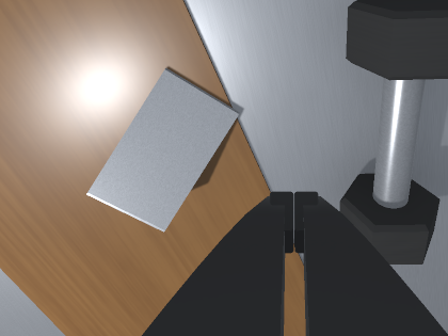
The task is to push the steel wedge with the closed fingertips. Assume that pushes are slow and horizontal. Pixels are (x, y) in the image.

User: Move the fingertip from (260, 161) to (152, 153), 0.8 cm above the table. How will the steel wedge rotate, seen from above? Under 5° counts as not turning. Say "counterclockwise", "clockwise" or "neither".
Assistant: counterclockwise
